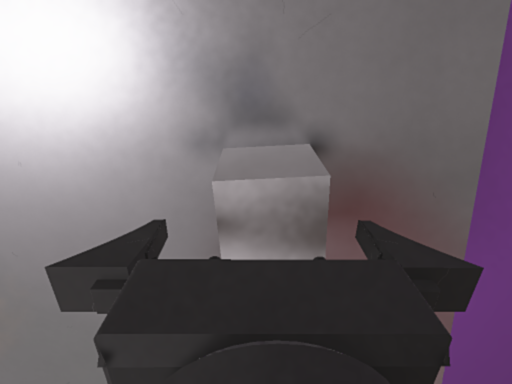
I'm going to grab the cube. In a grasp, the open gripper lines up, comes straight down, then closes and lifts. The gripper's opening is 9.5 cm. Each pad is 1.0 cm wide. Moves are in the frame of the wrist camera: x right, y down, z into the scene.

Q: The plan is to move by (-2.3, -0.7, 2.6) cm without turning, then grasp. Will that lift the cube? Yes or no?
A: No

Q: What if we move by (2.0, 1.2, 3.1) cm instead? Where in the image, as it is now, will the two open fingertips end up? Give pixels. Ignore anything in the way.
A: (216, 241) and (371, 241)

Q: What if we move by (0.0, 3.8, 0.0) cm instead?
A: (167, 304) and (356, 304)
